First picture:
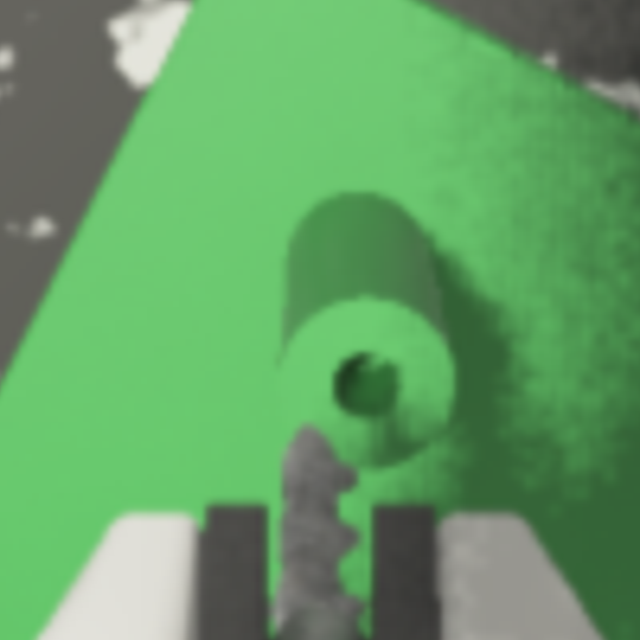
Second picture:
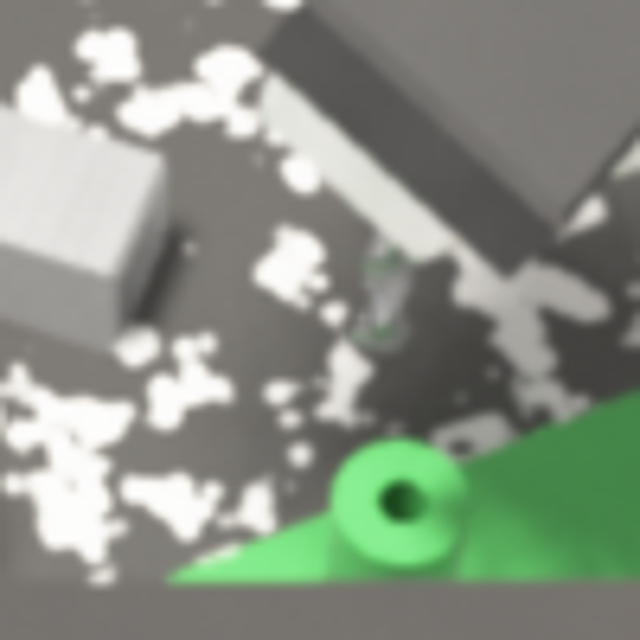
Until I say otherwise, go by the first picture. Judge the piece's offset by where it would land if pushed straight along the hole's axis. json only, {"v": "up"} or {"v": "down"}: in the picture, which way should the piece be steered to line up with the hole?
{"v": "down"}
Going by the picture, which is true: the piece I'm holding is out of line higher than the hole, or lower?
higher
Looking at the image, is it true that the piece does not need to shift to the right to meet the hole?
No
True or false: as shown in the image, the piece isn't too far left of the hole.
False
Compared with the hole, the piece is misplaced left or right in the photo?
Left
